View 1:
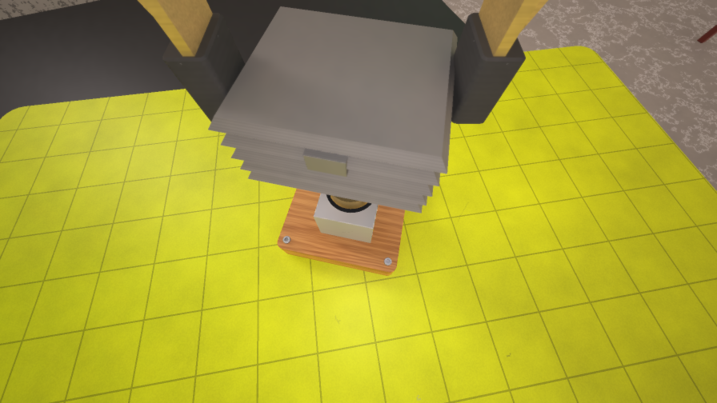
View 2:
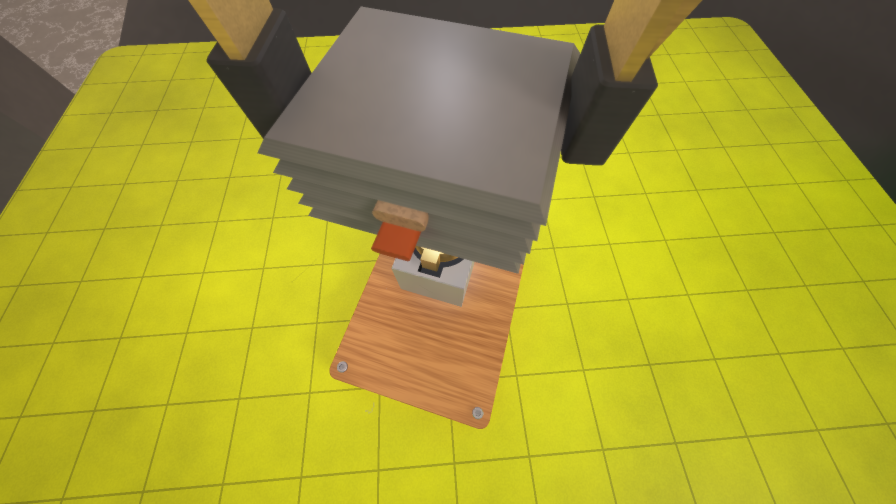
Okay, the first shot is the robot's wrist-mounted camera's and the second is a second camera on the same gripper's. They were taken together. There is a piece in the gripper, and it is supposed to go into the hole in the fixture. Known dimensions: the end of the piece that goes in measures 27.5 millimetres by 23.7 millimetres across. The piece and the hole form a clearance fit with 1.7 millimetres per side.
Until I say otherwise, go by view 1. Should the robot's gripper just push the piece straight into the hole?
Yes. It's lined up and straight, so slide it straight in.

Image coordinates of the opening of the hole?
(351,189)

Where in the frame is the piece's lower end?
(351,188)

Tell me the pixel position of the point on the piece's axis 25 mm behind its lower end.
(350,162)

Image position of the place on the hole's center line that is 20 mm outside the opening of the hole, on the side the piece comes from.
(350,168)

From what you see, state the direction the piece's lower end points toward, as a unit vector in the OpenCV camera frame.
[-0.01, 0.41, 0.91]

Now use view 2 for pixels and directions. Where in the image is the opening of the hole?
(441,237)

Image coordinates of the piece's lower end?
(441,237)

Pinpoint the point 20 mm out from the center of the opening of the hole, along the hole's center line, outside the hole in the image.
(440,212)

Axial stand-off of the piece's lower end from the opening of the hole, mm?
0.2 mm

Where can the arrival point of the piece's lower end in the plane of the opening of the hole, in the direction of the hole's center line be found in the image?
(441,237)

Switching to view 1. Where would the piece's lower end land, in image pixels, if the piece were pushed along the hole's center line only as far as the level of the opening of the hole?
(351,189)
